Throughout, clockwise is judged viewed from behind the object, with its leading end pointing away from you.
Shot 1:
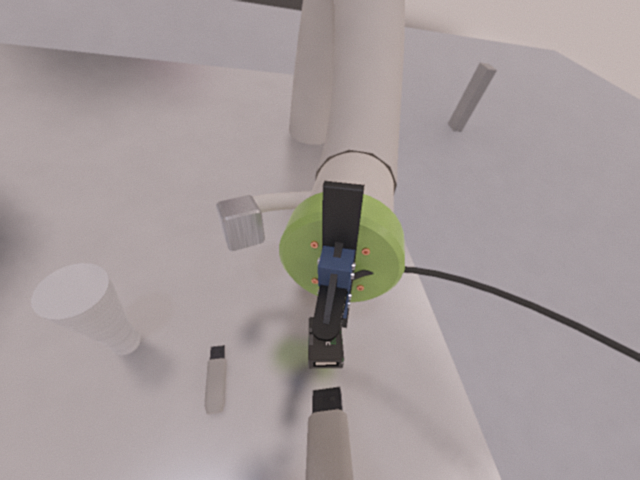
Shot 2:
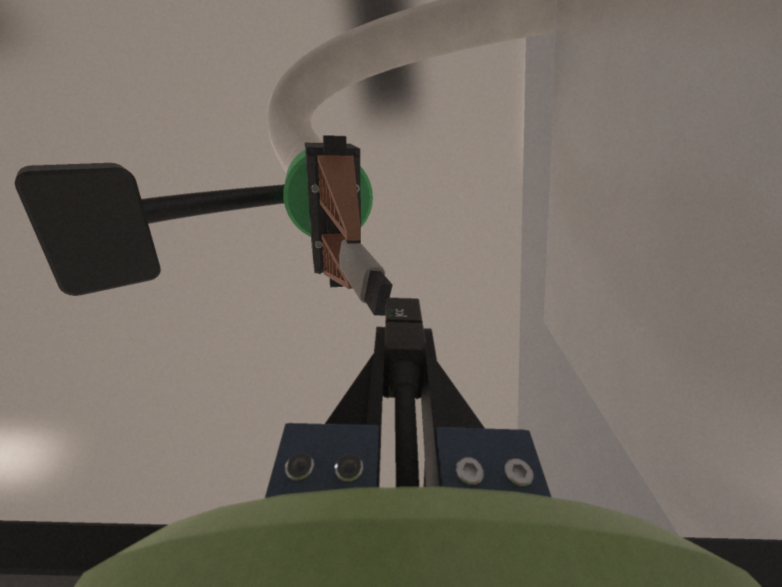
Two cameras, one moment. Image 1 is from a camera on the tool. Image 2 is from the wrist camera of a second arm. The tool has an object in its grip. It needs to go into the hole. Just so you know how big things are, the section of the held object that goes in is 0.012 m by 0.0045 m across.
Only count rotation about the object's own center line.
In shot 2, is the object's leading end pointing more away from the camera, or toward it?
toward
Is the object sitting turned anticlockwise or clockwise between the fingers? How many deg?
11° anticlockwise
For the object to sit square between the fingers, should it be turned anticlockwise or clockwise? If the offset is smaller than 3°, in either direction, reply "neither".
clockwise
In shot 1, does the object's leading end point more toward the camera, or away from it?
away
